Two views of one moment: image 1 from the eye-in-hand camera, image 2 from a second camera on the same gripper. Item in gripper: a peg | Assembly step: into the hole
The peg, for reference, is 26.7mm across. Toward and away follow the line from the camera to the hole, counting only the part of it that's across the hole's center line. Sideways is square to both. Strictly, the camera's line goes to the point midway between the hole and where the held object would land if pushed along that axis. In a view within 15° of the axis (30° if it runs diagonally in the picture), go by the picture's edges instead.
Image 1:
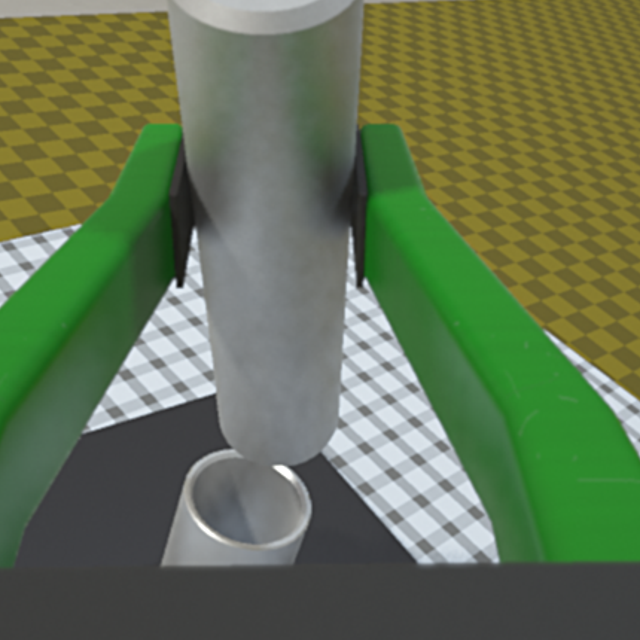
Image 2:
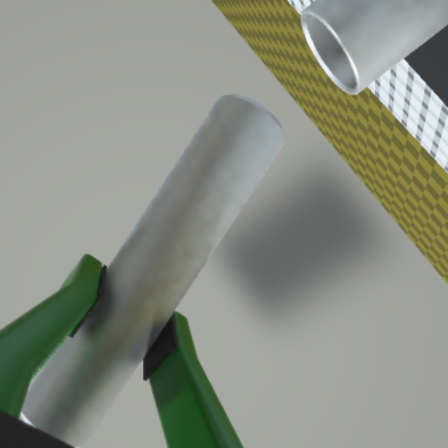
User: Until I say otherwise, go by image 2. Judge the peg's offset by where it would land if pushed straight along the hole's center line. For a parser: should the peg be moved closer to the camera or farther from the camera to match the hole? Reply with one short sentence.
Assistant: It should be moved farther from the camera.

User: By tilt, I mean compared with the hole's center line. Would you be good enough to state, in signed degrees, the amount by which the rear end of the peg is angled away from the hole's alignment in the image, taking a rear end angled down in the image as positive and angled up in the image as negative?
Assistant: +17.9°

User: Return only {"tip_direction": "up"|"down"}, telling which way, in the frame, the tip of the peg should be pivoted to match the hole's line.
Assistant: {"tip_direction": "down"}

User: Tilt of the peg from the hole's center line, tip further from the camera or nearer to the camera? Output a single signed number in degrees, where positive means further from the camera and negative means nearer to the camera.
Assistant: 16.8
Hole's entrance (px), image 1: (248, 496)
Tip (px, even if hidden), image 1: (279, 415)
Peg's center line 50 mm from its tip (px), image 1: (275, 285)
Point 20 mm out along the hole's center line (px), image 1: (268, 436)
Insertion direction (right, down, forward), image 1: [-0.27, 0.84, 0.48]
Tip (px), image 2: (253, 117)
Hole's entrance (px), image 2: (328, 54)
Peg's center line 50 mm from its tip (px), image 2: (170, 244)
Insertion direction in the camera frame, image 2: [0.78, -0.57, -0.26]
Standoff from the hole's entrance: 30.0 mm
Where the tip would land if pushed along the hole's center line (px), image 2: (332, 54)
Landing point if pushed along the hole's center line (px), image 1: (248, 507)
